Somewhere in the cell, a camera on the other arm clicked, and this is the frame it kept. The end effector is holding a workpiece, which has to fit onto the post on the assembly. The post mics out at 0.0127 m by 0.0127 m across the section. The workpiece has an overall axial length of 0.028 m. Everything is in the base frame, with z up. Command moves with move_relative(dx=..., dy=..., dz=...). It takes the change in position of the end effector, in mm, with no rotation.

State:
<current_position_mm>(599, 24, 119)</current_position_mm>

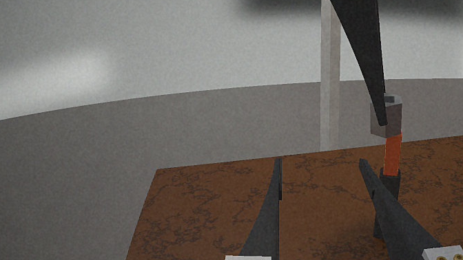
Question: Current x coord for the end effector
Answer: 599
